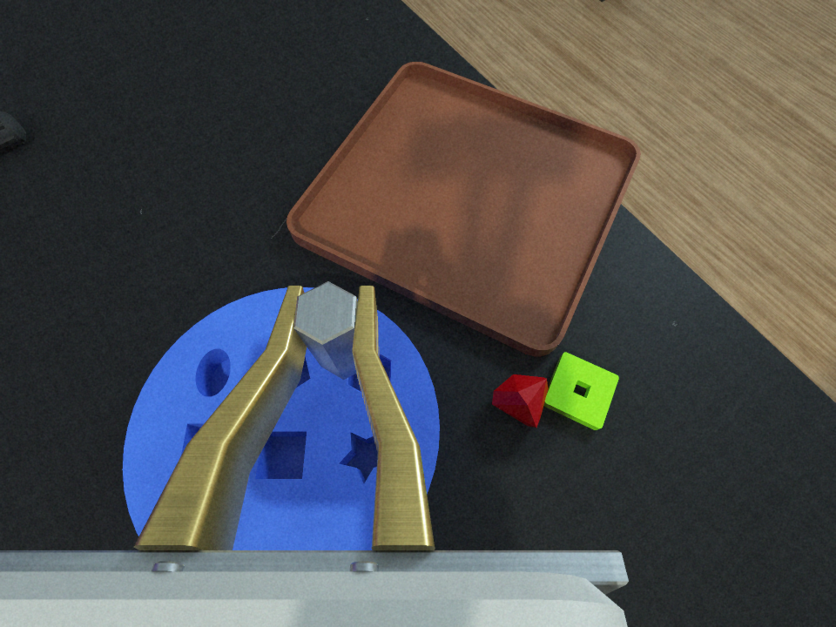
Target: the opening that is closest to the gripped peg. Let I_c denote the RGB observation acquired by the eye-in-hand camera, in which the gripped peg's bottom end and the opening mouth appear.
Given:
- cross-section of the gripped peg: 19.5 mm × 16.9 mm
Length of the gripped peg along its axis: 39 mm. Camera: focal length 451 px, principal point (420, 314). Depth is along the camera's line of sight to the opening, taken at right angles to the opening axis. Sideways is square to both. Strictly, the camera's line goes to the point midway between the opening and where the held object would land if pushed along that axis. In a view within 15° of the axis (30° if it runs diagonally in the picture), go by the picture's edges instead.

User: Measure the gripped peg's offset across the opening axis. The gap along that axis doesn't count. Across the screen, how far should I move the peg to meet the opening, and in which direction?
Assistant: 5.5 mm to the right
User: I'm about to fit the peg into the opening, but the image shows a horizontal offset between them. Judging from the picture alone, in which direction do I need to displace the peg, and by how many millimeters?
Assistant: Right, 5.5 mm.
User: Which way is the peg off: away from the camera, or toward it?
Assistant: toward
